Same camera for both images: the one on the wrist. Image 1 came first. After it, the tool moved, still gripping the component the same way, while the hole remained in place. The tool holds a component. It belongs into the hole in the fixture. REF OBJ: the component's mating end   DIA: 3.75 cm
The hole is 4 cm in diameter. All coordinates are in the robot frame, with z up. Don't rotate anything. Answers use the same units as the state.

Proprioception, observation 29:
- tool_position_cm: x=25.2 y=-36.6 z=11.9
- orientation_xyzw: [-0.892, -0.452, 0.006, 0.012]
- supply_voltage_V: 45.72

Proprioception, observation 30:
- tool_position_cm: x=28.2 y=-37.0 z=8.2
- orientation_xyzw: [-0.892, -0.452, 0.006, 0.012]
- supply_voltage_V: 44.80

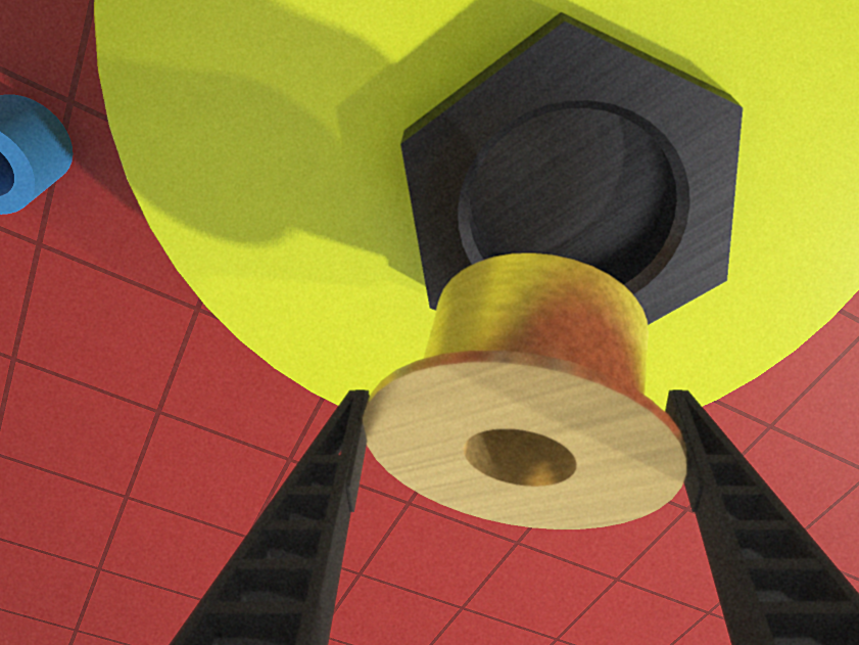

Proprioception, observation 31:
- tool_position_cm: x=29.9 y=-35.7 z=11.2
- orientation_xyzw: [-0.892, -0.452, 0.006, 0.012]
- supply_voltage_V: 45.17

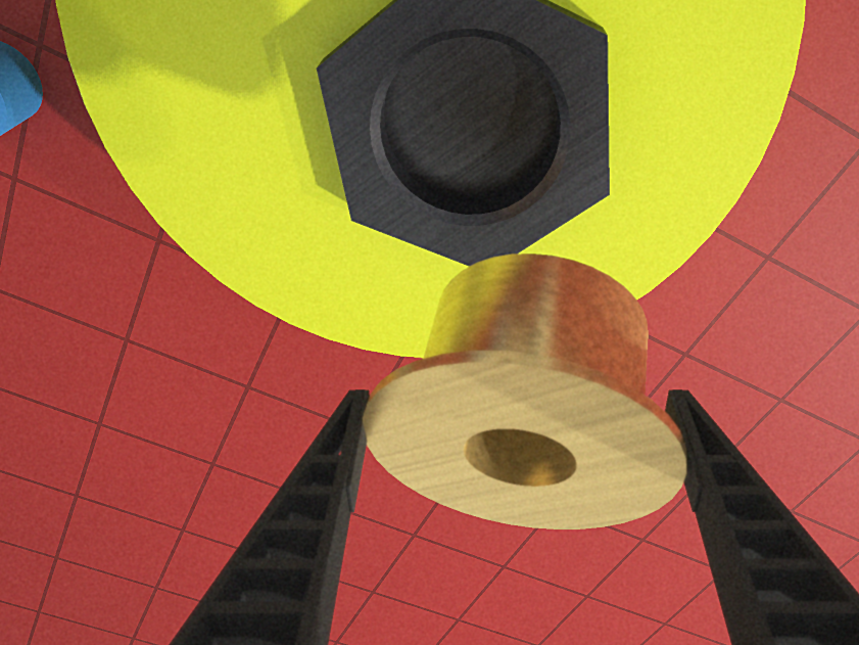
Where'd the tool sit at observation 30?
x=28.2 y=-37.0 z=8.2
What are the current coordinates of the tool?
x=29.9 y=-35.7 z=11.2
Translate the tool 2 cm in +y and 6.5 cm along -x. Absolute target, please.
x=23.4 y=-33.7 z=11.2
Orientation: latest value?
[-0.892, -0.452, 0.006, 0.012]
